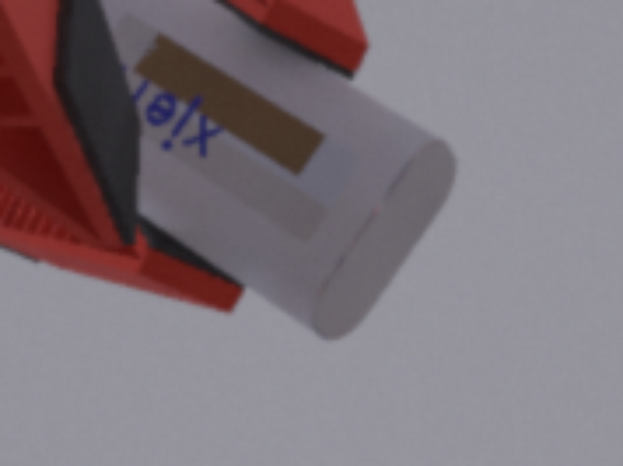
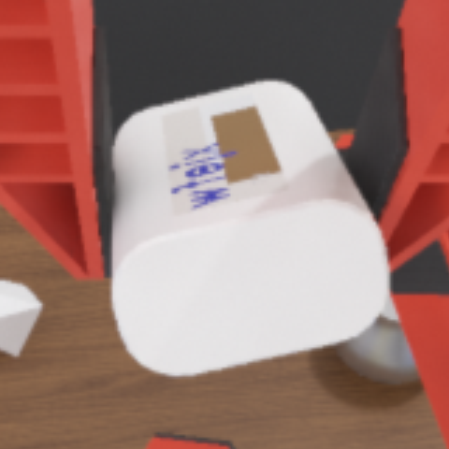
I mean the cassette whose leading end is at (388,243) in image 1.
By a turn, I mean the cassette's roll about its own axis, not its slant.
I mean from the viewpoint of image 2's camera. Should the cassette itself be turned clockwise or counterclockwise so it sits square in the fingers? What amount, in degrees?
clockwise, 13°

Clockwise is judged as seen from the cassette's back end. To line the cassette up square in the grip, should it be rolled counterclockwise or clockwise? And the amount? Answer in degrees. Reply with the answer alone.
clockwise, 13°

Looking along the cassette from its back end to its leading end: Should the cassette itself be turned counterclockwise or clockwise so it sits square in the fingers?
clockwise
